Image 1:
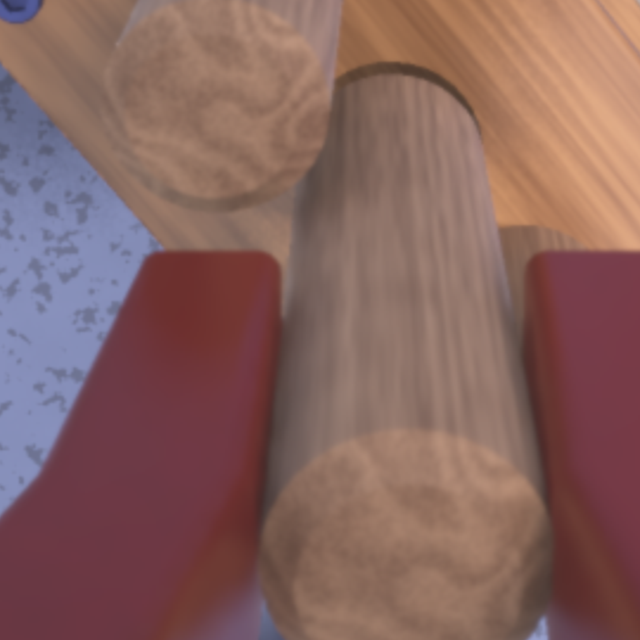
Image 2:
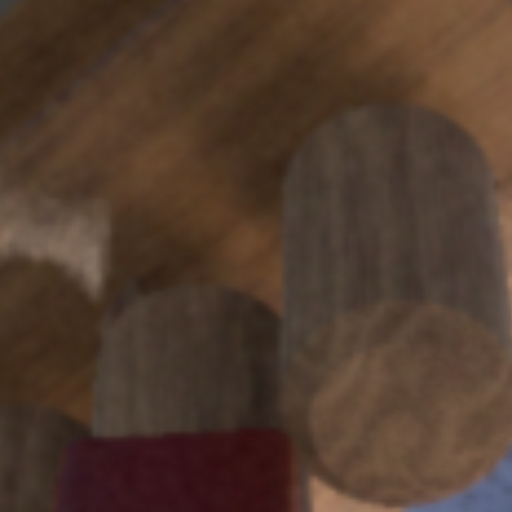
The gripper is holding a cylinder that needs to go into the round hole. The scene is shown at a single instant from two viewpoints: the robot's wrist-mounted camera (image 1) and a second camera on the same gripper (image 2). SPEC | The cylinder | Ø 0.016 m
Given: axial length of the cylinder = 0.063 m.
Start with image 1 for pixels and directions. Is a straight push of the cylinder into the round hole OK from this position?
Yes. It's lined up and straight, so push it straight in.
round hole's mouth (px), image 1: (390, 148)
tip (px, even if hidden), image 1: (390, 154)
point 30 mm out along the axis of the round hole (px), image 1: (387, 310)
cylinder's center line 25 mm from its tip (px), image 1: (395, 278)
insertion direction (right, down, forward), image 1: [0.00, -0.24, 0.97]
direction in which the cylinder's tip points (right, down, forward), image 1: [-0.02, -0.21, 0.98]
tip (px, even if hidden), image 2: (200, 360)
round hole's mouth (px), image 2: (201, 350)
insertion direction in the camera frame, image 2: [0.00, -0.54, 0.84]
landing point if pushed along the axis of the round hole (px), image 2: (201, 350)
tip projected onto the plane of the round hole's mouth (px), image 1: (390, 147)
